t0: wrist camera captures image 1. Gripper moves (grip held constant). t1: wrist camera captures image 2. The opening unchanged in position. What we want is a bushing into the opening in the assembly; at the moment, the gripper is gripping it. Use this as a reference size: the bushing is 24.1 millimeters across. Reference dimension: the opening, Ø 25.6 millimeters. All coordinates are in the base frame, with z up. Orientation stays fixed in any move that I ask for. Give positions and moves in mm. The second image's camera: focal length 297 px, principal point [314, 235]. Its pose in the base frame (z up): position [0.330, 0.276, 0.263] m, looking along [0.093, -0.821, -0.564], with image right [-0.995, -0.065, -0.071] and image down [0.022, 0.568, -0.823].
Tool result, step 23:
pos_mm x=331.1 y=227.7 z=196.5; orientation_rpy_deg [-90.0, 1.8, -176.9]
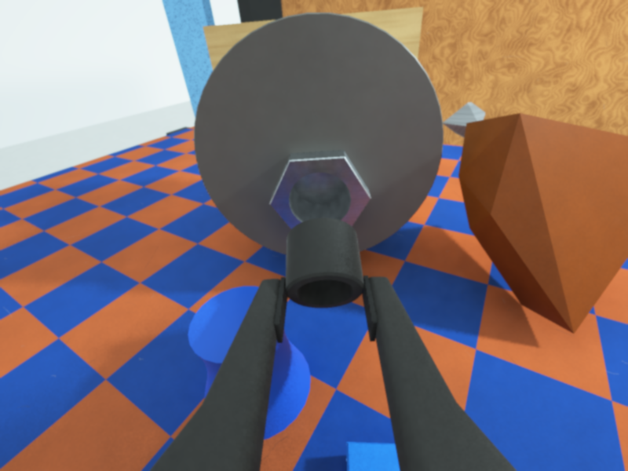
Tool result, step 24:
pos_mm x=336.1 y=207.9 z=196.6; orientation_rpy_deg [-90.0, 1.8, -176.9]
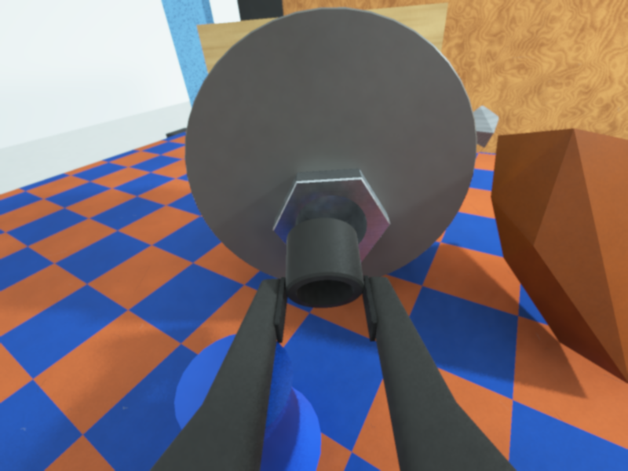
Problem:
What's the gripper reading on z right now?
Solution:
196.6
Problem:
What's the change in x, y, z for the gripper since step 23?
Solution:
x=5.0 y=-19.8 z=0.1
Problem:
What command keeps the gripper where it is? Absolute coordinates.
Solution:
x=336.1 y=207.9 z=196.6
